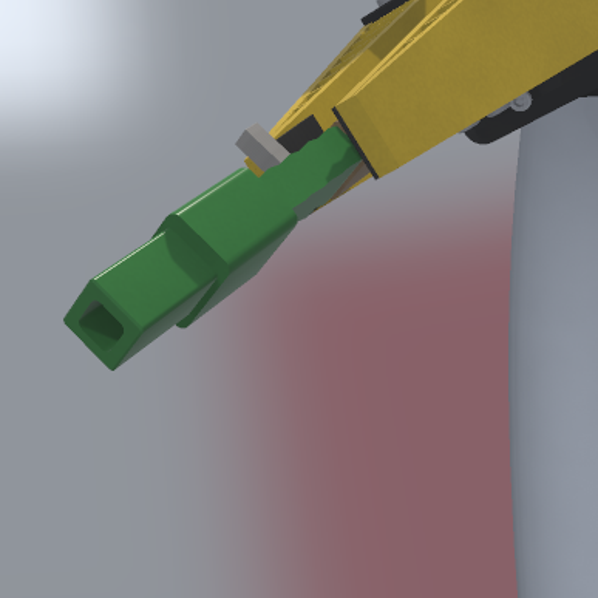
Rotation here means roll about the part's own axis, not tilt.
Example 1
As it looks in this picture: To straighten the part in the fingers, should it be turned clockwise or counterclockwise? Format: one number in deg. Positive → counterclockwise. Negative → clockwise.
-19

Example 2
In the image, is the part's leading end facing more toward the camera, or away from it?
toward
